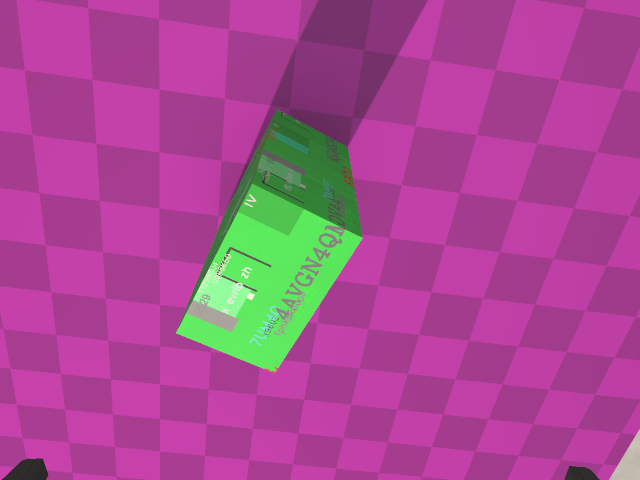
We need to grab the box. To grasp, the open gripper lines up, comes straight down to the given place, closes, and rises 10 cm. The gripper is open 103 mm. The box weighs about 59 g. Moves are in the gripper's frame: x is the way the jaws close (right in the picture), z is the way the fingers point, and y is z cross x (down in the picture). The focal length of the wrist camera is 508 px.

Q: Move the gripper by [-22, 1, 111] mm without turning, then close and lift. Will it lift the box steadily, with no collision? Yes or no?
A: Yes

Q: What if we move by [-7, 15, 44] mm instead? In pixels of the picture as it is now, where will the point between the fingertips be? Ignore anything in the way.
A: [285, 374]

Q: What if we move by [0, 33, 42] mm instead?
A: [310, 423]

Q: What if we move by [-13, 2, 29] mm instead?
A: [259, 376]

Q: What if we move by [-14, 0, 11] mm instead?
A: [244, 426]
